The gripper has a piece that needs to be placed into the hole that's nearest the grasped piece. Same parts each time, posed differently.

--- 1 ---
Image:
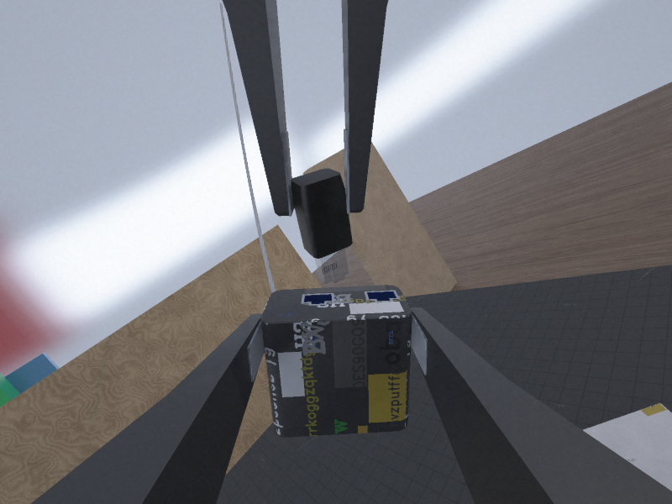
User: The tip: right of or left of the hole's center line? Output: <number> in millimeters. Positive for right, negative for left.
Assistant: 7
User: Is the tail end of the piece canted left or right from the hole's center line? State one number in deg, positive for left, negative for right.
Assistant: 7.3
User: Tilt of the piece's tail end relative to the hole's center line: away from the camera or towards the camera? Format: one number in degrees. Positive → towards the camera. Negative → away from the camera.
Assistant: 13.7

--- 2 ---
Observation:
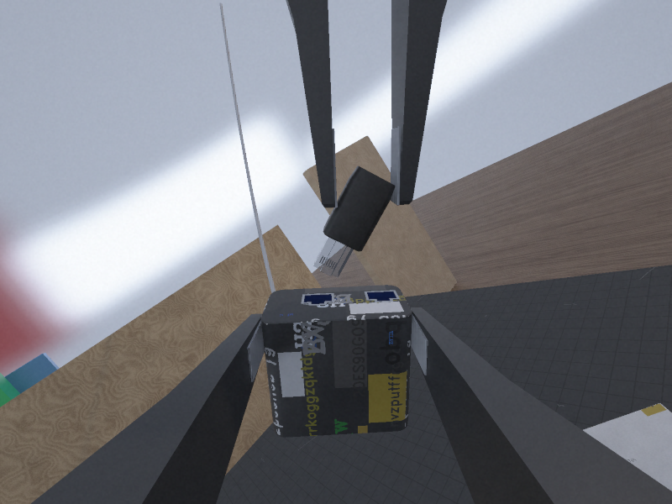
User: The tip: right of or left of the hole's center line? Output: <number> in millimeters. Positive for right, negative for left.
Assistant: 4
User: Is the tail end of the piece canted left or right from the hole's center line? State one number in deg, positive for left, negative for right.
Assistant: -29.1

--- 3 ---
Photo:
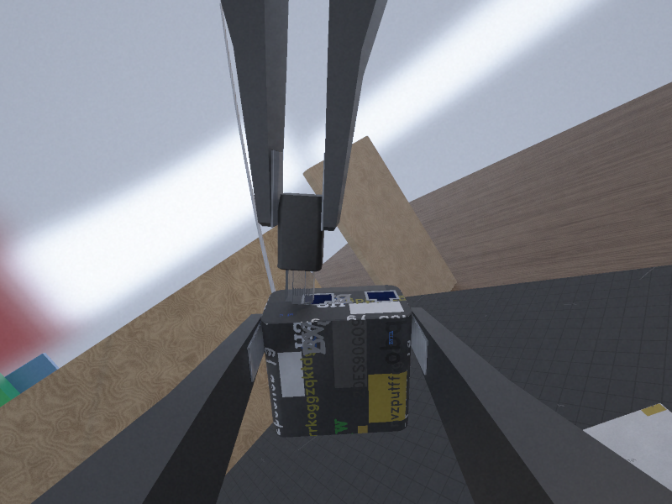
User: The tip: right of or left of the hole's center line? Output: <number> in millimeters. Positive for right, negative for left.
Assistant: -8
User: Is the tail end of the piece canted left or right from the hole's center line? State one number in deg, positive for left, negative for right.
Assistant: -5.4
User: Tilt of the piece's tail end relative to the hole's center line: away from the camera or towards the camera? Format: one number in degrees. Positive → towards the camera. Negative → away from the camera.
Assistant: -2.7

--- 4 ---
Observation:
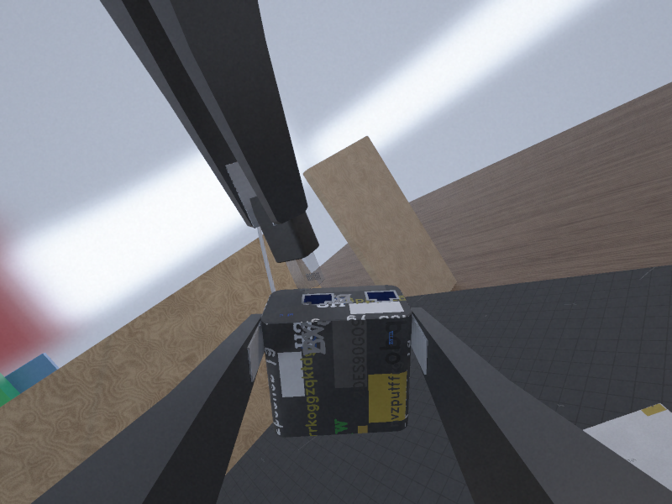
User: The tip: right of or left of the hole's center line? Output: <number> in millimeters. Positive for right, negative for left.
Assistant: -3
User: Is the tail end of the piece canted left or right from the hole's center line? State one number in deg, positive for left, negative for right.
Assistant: 18.7
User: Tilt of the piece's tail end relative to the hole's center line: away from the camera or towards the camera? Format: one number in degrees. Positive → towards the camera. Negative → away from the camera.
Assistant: -2.2

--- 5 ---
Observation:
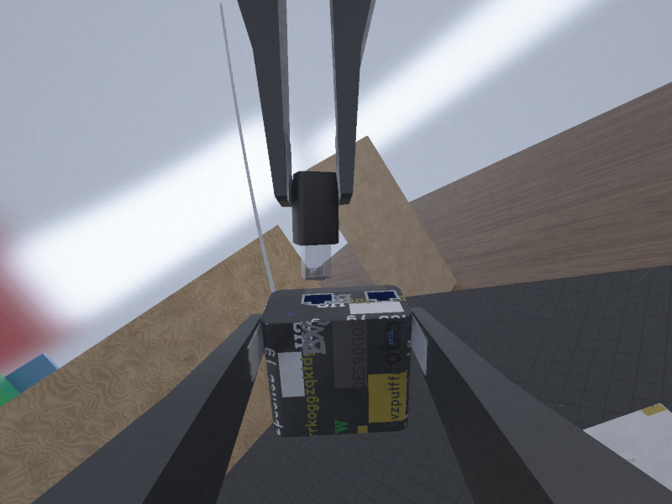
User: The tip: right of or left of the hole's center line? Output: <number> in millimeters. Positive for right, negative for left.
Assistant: 0
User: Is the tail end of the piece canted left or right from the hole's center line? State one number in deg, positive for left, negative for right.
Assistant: -2.2
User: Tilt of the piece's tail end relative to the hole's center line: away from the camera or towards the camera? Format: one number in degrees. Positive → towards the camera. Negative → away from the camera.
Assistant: -10.5

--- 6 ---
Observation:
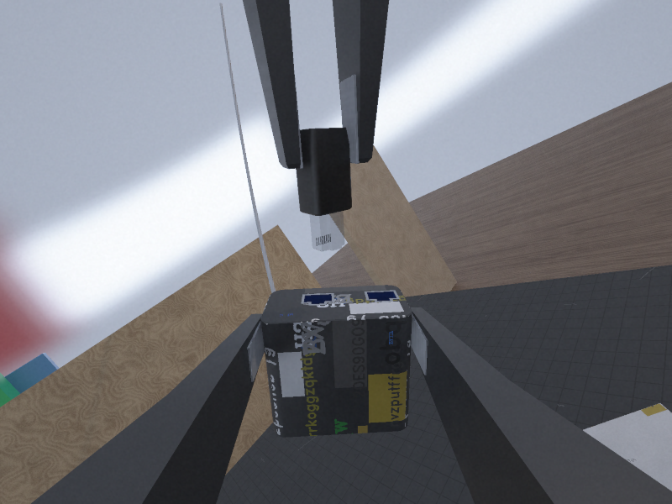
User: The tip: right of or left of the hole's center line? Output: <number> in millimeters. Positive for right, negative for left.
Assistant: 6
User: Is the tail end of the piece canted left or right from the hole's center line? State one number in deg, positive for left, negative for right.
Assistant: 1.4
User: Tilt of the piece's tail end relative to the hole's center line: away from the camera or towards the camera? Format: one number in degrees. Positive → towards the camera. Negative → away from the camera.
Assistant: 2.2

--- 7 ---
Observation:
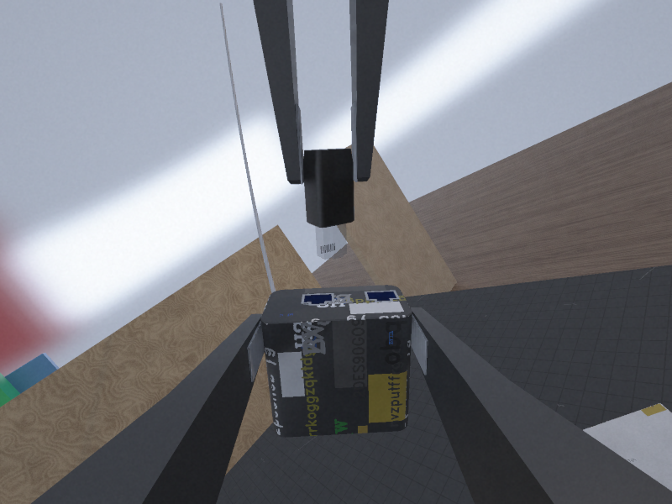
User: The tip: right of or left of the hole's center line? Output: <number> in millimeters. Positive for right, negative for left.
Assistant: 7
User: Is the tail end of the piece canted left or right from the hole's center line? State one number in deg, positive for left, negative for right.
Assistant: 0.2
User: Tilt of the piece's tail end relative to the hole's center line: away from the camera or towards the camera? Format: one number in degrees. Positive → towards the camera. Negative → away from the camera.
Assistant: 2.6

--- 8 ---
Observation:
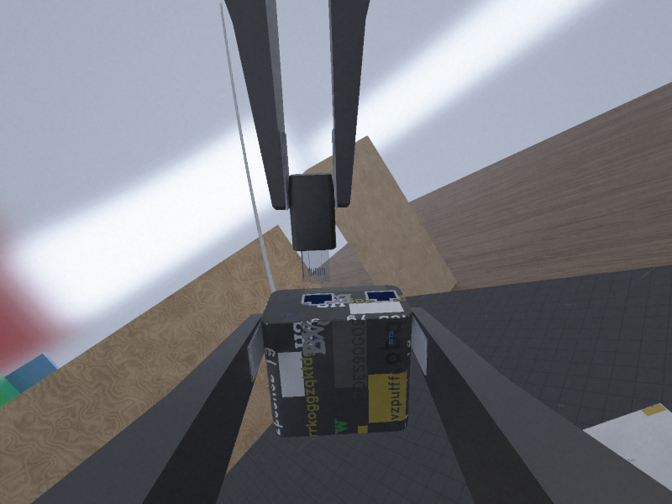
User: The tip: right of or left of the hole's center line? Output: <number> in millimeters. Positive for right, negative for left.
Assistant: 0
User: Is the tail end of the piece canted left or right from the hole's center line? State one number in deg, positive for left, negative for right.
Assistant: 0.0
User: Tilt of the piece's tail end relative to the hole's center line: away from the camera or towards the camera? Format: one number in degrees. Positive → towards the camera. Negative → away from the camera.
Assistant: 0.0
